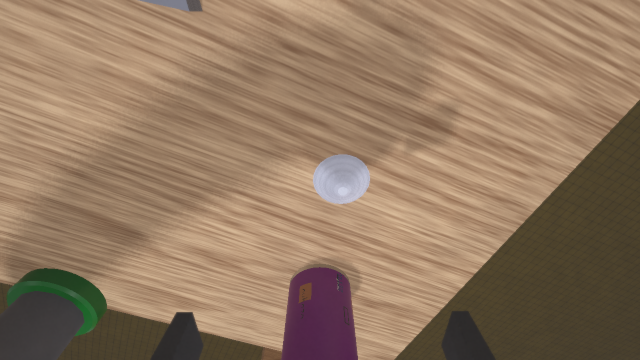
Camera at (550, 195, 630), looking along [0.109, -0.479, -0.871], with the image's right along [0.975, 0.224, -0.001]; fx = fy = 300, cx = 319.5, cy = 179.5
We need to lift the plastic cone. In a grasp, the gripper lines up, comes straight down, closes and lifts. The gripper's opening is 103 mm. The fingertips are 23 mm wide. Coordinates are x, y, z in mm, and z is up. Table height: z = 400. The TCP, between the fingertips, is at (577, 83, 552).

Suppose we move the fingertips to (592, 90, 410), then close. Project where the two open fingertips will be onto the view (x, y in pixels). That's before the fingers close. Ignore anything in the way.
(279, 167) and (404, 166)

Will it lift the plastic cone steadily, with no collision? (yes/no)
no
